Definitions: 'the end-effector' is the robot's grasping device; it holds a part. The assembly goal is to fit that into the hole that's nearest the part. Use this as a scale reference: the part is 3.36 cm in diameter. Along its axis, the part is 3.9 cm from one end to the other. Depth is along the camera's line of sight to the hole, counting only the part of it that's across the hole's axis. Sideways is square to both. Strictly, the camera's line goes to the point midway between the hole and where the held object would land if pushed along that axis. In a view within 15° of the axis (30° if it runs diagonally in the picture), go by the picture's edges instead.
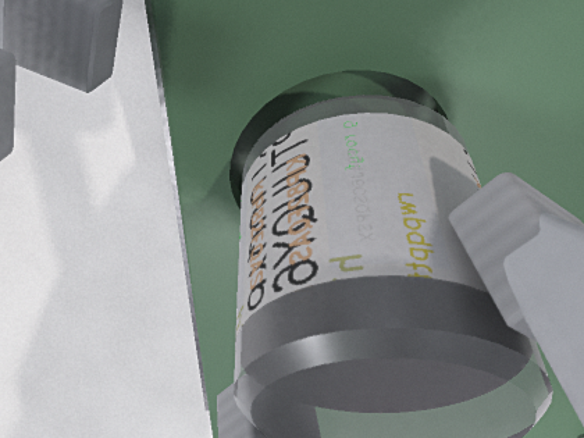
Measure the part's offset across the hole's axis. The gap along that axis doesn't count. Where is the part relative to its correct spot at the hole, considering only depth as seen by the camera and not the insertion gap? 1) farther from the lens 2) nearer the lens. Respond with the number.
2
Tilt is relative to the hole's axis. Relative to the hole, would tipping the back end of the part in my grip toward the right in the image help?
Yes
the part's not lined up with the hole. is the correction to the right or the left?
to the left
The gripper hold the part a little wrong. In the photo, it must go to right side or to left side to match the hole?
Left side
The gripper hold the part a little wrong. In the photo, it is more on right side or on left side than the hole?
Right side
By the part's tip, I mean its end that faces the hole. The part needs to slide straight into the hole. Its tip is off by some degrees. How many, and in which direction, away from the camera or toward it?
6 degrees, toward the camera.
